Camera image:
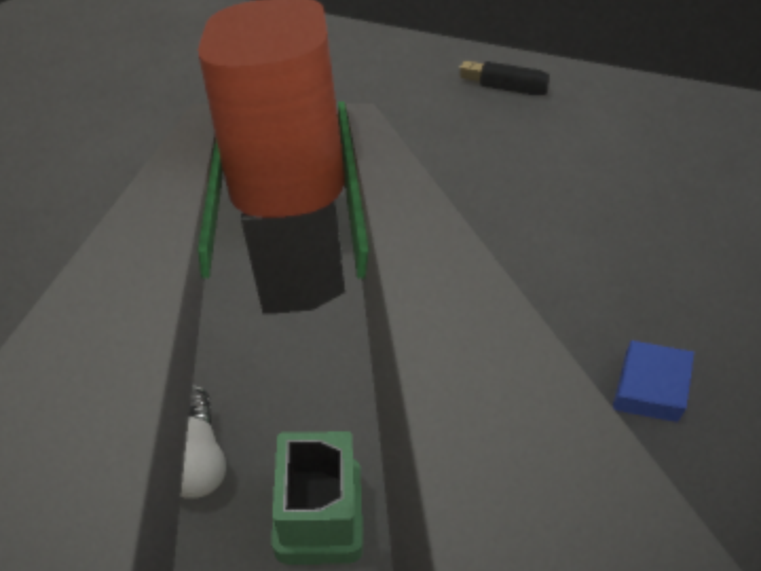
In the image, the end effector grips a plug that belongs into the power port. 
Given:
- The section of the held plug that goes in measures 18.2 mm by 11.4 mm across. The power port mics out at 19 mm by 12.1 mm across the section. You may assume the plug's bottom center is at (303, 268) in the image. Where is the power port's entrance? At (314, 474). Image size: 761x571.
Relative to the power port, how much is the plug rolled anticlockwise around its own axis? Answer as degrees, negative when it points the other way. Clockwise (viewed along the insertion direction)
+2.5

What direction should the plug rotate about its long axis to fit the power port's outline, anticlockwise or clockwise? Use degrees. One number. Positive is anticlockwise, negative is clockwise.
-2.5

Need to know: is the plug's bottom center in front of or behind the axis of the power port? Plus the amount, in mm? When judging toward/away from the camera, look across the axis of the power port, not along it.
In front, 4 mm

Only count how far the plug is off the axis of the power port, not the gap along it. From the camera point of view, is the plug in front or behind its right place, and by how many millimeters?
In front, 4 mm

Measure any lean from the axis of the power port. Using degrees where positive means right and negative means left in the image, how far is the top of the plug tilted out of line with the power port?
-3.2°

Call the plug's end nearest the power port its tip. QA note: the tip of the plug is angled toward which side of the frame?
Right

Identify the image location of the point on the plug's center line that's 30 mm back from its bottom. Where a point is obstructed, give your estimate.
(273, 91)

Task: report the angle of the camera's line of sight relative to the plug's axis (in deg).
47.1 deg

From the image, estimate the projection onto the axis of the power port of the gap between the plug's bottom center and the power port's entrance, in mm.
77 mm

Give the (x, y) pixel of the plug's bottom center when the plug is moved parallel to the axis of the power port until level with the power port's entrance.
(324, 488)
